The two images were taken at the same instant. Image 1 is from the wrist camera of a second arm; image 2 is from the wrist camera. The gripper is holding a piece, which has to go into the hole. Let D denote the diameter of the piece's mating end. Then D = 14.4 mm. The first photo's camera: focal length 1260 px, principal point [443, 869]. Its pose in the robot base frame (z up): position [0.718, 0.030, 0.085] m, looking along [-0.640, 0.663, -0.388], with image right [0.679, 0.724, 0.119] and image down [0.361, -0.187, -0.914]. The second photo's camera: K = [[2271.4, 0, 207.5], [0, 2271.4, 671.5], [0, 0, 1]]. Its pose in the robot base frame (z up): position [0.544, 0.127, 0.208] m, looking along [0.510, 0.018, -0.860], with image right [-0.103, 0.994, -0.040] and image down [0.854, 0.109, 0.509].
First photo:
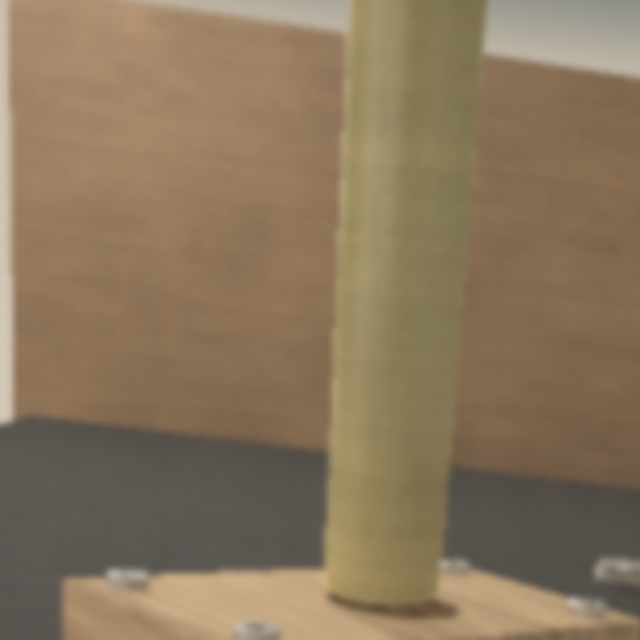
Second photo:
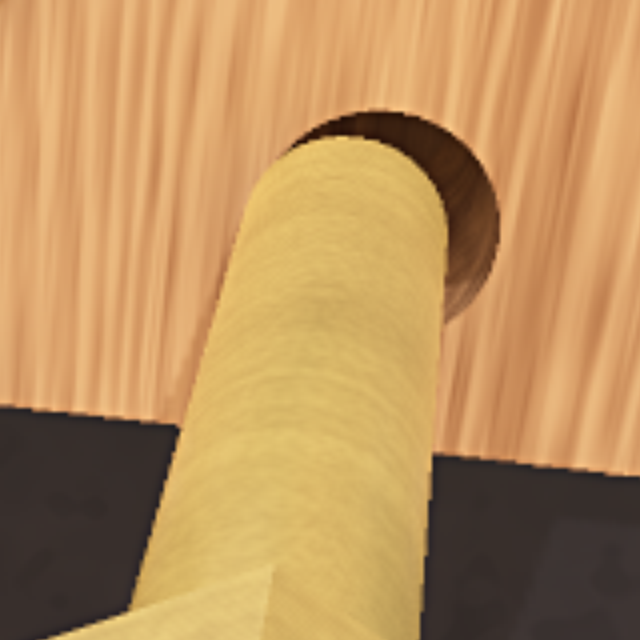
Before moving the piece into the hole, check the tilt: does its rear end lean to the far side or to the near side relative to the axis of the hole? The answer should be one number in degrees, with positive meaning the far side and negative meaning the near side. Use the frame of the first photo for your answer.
-4

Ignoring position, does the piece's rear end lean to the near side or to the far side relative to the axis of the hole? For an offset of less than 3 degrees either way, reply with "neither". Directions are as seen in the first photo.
near side

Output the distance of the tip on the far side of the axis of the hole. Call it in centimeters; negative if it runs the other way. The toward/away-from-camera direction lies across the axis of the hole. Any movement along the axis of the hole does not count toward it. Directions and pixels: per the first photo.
-0.1

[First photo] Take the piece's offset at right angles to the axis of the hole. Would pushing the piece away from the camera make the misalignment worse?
No

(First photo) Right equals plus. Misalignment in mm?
-2 mm

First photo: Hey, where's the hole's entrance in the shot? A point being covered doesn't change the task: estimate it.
[394, 603]

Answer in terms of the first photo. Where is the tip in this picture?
[382, 588]

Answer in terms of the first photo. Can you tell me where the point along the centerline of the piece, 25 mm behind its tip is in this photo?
[395, 377]

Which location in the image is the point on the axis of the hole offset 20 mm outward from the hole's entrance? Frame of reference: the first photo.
[411, 439]

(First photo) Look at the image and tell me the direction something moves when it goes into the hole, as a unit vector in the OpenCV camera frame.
[-0.12, 0.91, 0.39]

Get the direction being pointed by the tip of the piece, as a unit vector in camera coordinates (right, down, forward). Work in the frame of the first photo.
[-0.08, 0.89, 0.45]

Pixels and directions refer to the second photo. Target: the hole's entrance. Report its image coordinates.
[376, 232]

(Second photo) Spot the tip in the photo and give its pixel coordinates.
[344, 236]

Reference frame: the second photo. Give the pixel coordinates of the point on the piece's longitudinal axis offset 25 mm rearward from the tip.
[318, 385]

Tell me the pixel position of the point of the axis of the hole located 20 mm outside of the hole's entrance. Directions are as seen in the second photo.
[383, 340]

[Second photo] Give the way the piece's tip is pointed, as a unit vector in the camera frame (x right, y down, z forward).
[0.11, -0.52, 0.85]

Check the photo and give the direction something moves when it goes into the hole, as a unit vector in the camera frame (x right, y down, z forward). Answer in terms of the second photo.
[0.04, -0.51, 0.86]

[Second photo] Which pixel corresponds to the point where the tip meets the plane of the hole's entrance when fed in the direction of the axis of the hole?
[344, 227]

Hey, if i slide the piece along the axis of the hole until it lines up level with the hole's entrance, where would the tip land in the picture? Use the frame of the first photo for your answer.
[380, 604]

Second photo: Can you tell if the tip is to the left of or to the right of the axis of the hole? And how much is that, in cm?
0.2 cm left

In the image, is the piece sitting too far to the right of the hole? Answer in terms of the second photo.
No

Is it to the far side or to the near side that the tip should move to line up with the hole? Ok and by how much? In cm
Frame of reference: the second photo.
0.1 cm to the far side
